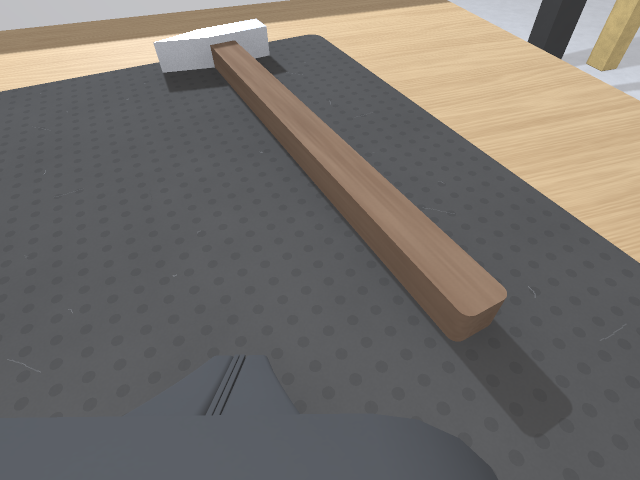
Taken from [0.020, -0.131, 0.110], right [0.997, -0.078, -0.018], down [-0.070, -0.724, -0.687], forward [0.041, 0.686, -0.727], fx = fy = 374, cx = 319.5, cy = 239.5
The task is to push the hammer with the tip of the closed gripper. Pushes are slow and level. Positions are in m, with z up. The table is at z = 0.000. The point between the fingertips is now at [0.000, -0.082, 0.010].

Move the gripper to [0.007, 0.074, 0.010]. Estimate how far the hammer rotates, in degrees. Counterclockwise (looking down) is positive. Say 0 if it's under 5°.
9

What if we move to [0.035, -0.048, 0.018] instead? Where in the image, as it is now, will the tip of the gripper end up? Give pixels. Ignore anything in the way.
[348, 247]

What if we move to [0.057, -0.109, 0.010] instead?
[475, 453]

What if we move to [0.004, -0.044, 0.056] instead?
[236, 145]

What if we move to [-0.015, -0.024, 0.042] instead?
[187, 152]
